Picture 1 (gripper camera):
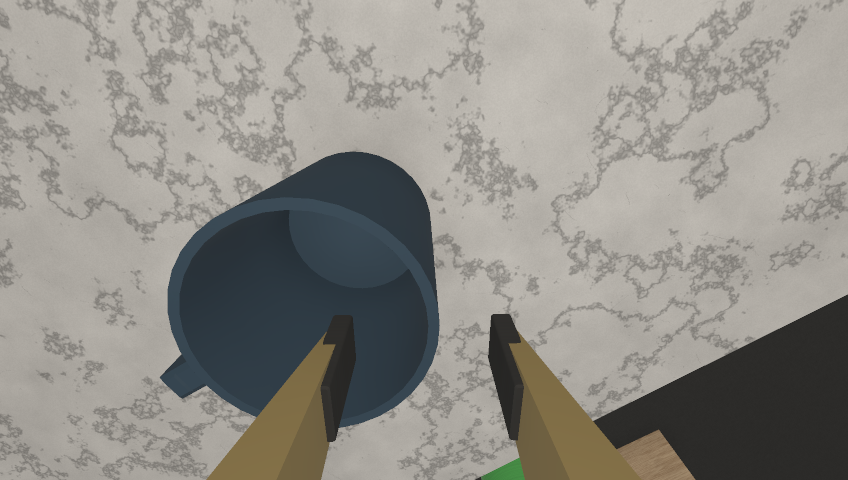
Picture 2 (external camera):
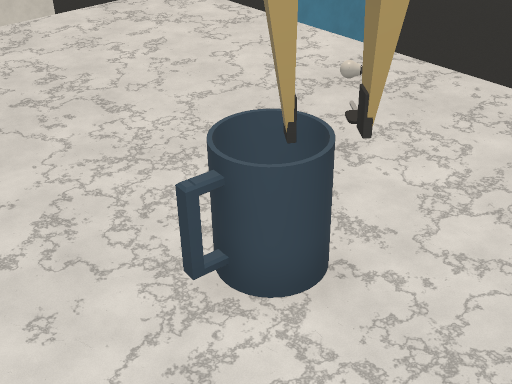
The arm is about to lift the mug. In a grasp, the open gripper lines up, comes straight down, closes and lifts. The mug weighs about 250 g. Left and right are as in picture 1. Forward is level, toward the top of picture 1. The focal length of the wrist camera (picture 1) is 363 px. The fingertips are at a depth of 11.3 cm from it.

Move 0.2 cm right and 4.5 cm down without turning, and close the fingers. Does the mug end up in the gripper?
Yes.

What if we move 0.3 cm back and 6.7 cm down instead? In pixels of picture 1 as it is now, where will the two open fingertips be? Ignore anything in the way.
(377, 260) and (463, 260)

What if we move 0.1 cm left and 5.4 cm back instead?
(362, 462) and (477, 461)

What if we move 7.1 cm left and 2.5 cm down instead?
(175, 298) and (287, 297)

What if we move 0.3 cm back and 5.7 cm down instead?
(376, 268) and (467, 268)

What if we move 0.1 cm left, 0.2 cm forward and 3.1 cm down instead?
(365, 286) and (473, 286)

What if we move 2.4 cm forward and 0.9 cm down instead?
(354, 256) and (488, 255)

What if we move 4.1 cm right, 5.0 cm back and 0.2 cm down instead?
(477, 449) and (591, 448)
